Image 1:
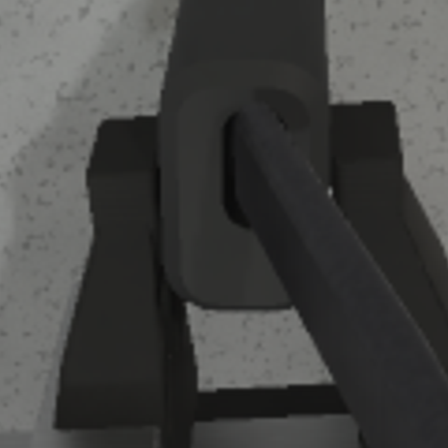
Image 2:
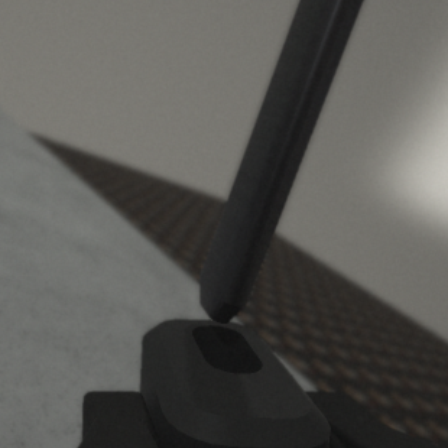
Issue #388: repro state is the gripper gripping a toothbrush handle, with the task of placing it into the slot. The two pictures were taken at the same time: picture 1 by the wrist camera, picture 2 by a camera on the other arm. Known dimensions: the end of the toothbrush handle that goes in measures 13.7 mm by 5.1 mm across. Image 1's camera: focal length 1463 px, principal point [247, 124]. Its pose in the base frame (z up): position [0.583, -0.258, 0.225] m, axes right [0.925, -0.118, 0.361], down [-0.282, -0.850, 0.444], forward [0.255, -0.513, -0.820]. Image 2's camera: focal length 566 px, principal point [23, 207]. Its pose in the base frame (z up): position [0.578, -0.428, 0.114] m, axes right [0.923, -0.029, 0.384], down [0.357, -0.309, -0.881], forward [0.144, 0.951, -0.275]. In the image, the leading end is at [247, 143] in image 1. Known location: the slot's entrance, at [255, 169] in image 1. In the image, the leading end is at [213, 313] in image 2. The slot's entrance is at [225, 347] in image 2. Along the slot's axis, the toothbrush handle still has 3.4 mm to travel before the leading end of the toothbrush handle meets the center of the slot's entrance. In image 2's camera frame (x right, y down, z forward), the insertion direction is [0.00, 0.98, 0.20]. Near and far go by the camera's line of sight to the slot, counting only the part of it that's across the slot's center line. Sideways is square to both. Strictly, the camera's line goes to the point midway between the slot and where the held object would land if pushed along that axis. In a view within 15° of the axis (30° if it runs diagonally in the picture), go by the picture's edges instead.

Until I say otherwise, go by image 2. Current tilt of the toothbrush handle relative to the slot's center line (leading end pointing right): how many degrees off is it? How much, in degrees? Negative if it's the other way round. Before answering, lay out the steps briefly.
Leading end at [213, 313]
30 mm back along its center line: [279, 134]
If it were straight, that would be at [227, 126]
The difference has a component of 53.9 px right
At about 7.1 px/mm, that's 53.9 / 7.1 = 7.6 mm
Its back end leans asin(7.6 / 30) = 15° that way, so its leading end points left
=> -15
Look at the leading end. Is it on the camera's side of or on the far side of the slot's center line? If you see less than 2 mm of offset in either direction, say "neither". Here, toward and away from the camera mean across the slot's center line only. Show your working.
Image 2: leading end at [213, 313], slot at [225, 347]
Image 1: leading end at [247, 143], slot at [255, 169]
Let g be the gap along the axis, d the offset away from image 2's camera, and s the offset to the right in image 2
s ≈ -2.2 mm
In image 2 it looks 5.1 mm out along the axis: 0.91 g + 0.41 d + 0.01 s = 5.1
In image 1 it looks -3.1 mm out along the axis: 0.45 g - 0.87 d + 0.2 s = -3.1
Solving: g = 3.4 mm, d = 4.8 mm
=> far side
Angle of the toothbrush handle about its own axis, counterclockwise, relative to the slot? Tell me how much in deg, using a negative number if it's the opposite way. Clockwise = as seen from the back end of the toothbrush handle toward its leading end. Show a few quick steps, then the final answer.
Across its leading end, its midline runs from [204, 310] to [222, 315]
Matched to the slot, that would run from [203, 310] to [222, 315]
So it's rolled about 1° counterclockwise
=> 1
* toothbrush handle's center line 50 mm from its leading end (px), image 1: [386, 376]
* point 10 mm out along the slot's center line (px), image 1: [253, 209]
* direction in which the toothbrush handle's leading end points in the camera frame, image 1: [-0.24, -0.39, 0.89]
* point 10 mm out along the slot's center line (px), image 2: [229, 285]
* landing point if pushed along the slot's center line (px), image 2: [211, 332]
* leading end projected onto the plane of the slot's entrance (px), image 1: [248, 130]
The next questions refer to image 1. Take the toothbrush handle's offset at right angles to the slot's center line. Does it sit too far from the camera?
No.
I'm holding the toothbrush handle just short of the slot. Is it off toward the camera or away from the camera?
It's off toward the camera.
